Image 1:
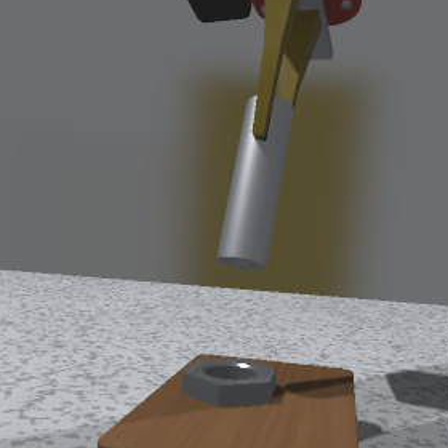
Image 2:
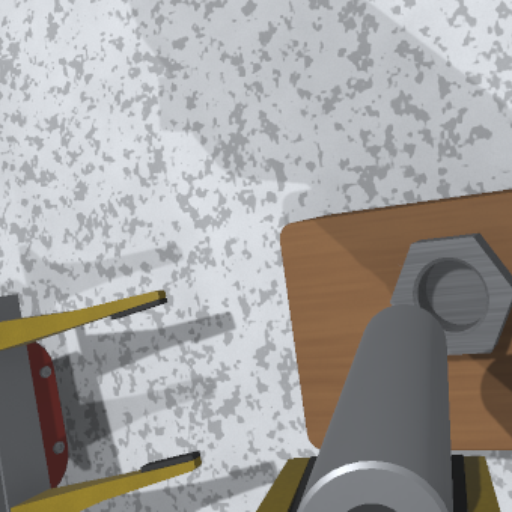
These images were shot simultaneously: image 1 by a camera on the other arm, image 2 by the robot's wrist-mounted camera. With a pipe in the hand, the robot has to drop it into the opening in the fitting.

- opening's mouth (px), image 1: [231, 370]
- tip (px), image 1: [241, 263]
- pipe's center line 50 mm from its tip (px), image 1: [261, 156]
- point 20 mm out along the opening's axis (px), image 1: [233, 325]
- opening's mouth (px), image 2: [450, 297]
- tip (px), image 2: [404, 346]
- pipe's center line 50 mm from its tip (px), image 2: [387, 447]
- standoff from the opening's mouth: 47.3 mm
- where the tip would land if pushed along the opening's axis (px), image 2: [454, 302]
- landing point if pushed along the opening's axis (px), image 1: [235, 370]
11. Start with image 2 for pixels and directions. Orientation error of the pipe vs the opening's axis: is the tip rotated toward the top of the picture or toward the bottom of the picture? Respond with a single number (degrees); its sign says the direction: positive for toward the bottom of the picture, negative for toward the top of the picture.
-1
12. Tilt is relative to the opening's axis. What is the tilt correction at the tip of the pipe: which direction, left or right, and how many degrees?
Right, 17°
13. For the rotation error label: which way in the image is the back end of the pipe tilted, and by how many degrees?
Right, 17°
